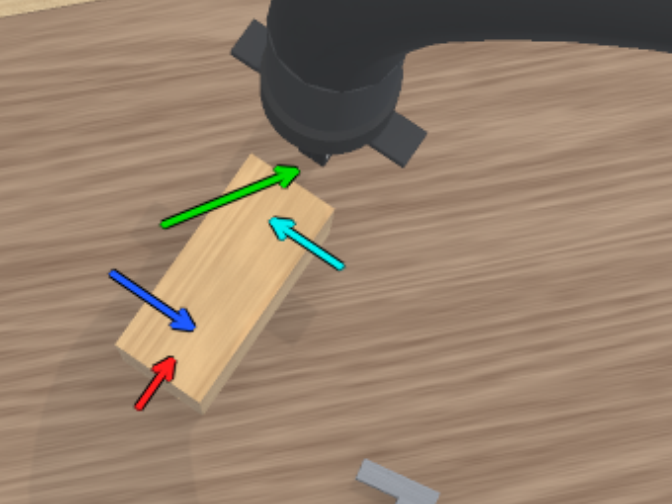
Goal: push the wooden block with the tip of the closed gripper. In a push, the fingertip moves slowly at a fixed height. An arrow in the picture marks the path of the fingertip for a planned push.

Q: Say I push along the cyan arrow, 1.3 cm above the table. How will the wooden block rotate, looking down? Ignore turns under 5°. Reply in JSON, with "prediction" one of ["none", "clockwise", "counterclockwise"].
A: {"prediction": "counterclockwise"}
